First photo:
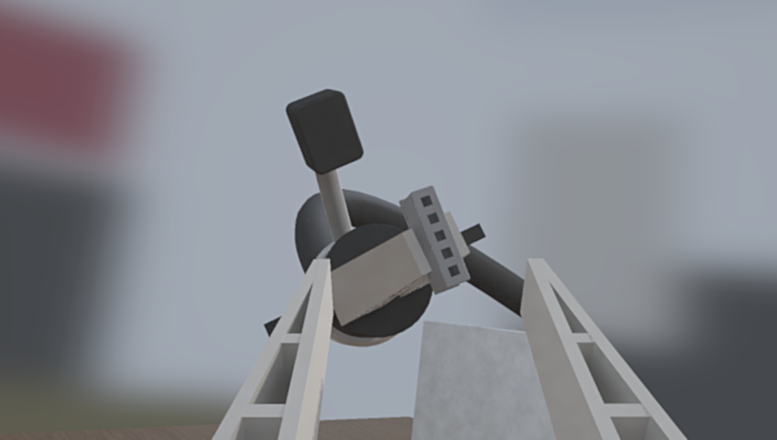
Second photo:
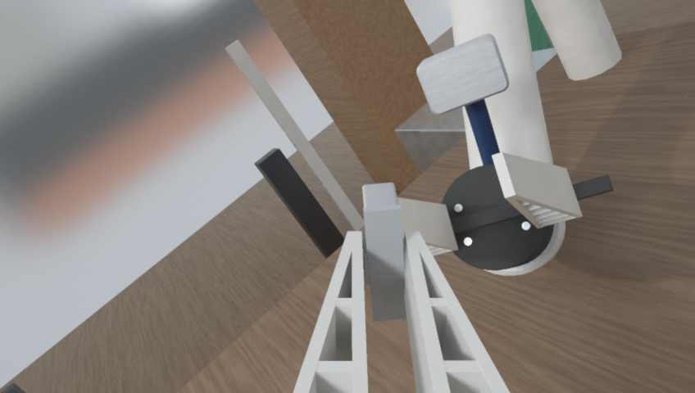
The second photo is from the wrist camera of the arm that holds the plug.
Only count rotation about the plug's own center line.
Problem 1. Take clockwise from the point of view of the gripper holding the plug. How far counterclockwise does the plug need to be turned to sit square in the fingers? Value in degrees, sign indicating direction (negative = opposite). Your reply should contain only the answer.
-5
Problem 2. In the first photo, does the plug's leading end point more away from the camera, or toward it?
Toward
